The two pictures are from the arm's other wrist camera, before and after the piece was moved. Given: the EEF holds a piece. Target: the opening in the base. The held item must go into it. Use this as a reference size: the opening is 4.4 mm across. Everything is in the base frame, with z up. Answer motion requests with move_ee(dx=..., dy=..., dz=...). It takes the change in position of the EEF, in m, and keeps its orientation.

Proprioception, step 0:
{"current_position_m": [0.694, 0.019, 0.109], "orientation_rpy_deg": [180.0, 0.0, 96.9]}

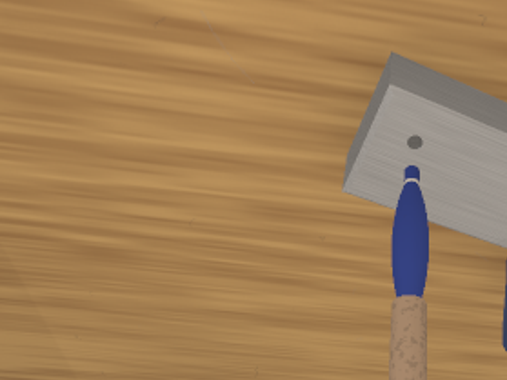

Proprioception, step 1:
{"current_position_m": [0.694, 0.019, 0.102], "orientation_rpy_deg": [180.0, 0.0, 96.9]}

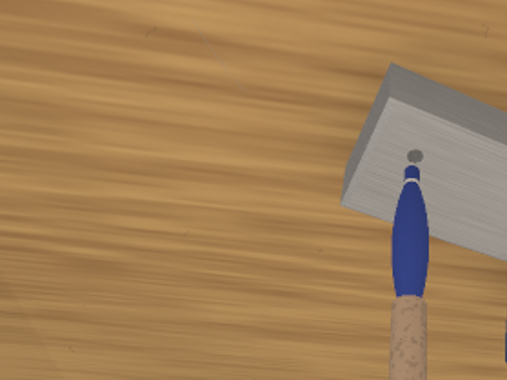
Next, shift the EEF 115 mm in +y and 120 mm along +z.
move_ee(dx=0.000, dy=0.115, dz=0.120)
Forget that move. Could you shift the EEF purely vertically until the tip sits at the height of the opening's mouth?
move_ee(dx=0.000, dy=0.000, dz=-0.007)
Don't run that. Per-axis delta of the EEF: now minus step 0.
[0.000, 0.000, -0.007]
